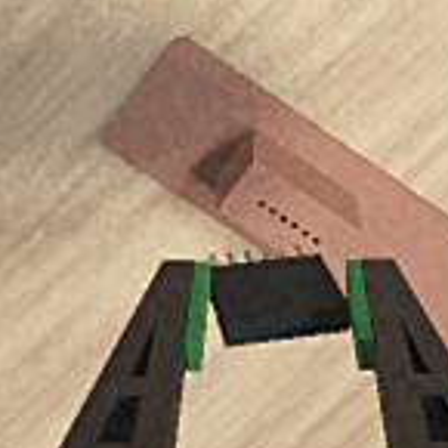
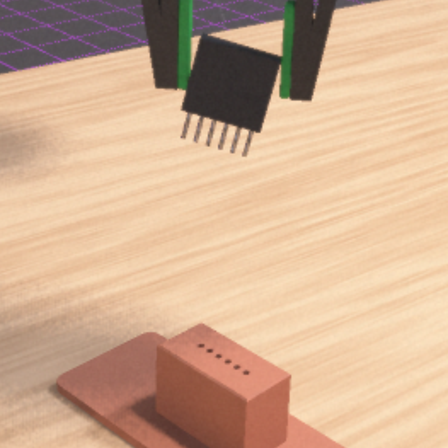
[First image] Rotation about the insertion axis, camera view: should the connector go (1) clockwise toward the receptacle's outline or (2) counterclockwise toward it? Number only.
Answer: 1
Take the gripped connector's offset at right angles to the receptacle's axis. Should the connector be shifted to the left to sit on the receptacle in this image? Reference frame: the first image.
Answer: No
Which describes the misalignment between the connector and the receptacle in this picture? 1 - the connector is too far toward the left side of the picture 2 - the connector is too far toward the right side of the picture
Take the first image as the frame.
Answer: 1
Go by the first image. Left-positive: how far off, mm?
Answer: 5.6 mm
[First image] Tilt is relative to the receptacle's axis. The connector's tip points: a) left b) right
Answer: a
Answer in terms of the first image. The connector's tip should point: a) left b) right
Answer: b
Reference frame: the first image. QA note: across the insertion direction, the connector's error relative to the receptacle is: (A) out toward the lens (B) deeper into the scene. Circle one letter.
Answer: A
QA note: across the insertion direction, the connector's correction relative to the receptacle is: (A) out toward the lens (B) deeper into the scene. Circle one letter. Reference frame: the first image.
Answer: B
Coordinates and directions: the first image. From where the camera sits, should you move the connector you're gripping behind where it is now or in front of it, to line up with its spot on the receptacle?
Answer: Behind
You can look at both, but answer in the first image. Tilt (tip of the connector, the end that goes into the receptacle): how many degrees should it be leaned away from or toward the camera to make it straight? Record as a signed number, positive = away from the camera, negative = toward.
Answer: -3°
